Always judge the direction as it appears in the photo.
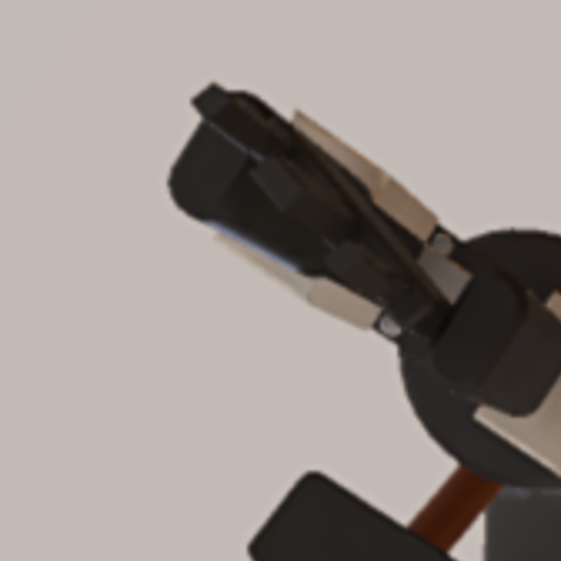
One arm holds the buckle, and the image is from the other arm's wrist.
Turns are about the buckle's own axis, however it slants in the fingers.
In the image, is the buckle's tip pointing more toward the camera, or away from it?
Toward

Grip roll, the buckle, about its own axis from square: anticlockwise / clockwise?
Clockwise
